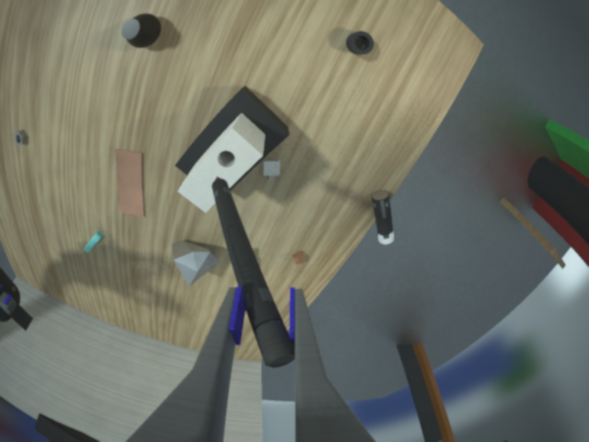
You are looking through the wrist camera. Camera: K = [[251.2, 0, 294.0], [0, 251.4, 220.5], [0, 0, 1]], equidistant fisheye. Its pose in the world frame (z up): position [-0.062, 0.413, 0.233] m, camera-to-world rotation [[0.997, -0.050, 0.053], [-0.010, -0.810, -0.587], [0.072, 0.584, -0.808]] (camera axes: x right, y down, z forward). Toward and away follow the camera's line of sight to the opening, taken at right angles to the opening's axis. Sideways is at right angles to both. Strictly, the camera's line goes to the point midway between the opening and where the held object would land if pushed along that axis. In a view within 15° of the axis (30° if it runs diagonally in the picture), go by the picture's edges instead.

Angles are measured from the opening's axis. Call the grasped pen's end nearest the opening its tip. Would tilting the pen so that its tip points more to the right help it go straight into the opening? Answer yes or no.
yes
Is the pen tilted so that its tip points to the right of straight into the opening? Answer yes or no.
no
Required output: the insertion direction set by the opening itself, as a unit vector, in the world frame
[0.00, 0.00, -1.00]
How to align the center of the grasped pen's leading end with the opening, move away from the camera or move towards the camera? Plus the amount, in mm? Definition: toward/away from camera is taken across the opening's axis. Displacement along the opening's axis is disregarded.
Towards, 6 mm
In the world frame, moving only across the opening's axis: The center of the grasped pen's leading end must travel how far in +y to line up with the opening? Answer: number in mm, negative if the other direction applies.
4
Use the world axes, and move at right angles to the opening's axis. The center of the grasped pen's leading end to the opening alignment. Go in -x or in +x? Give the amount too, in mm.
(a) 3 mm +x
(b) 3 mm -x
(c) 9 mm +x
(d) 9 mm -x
a
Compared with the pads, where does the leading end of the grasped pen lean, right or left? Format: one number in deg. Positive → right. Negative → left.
-22
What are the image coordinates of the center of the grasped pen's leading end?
(217, 176)
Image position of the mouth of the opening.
(226, 159)
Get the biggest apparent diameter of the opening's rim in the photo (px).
18 px
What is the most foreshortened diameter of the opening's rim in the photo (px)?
17 px
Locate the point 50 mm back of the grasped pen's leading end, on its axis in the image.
(230, 220)
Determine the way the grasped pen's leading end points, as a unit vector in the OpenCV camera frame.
[-0.38, -0.55, 0.74]
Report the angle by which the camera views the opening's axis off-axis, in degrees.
24°
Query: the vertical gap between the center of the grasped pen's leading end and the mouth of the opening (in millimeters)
18 mm
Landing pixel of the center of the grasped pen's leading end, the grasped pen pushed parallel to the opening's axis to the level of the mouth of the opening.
(222, 165)
